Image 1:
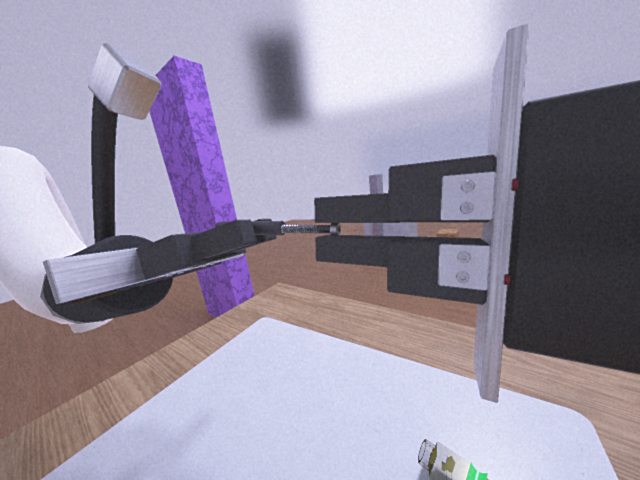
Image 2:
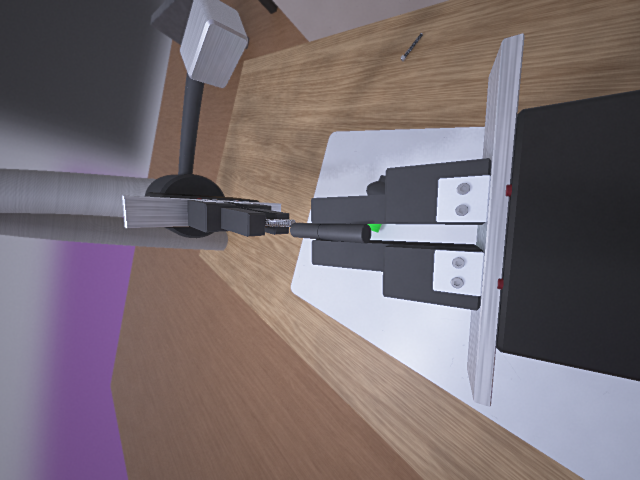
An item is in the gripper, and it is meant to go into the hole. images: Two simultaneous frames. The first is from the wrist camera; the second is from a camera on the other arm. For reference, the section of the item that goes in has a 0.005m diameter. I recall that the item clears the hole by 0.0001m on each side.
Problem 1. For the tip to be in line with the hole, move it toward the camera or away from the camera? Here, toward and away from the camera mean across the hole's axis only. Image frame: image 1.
Away

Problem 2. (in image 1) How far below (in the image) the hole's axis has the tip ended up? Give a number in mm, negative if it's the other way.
0.6

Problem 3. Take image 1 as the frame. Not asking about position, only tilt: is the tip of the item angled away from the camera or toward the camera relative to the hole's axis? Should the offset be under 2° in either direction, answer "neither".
neither

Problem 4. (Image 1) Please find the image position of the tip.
(282, 229)

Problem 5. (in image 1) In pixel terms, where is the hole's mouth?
(282, 228)

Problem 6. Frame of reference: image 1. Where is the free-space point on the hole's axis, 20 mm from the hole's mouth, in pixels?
(311, 228)

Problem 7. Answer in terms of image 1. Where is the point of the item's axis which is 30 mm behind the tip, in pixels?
(329, 229)

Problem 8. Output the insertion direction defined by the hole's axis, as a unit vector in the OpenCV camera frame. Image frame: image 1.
[-0.94, -0.02, 0.35]

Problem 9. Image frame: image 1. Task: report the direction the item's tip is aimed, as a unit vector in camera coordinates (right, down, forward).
[-0.94, -0.02, 0.35]

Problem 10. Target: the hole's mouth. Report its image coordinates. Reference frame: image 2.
(295, 230)

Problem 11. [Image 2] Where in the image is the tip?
(293, 223)

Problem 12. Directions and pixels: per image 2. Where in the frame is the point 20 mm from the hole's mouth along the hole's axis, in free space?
(276, 228)

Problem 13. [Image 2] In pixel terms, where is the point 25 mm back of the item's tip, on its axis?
(270, 222)

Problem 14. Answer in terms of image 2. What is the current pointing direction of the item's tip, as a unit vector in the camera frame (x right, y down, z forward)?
[0.74, 0.08, -0.66]

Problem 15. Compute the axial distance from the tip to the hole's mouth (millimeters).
2.7 mm

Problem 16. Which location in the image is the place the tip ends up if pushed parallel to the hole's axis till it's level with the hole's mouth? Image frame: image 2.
(296, 223)

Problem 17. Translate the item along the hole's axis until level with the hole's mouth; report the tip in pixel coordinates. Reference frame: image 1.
(278, 229)
